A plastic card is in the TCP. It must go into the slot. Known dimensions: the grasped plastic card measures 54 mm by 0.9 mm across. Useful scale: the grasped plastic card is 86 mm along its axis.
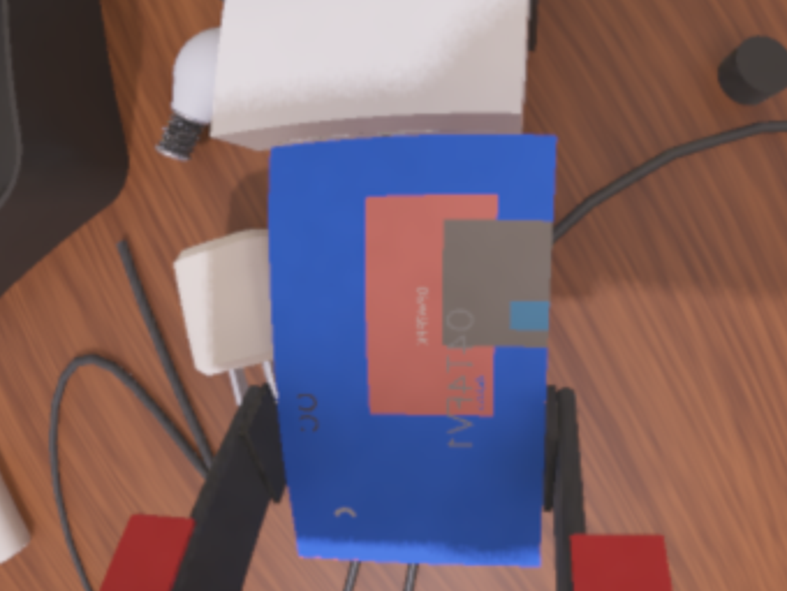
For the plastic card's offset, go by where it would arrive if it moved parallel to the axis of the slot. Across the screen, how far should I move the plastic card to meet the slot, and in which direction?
5 mm to the left

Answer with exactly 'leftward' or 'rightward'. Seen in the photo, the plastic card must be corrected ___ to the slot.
leftward

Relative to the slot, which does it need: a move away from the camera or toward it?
away

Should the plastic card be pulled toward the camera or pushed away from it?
pushed

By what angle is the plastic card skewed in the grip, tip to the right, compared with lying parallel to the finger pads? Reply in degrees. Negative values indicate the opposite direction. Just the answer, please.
0
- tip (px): [406, 135]
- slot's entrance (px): [382, 133]
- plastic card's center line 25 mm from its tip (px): [403, 269]
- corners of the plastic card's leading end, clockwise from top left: [277, 145], [548, 135], [548, 136], [278, 146]
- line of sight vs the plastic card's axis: 79°

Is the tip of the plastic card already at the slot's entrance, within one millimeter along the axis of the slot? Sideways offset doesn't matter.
no
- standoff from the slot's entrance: 8 mm
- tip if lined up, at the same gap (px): [380, 163]
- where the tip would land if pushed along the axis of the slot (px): [409, 97]
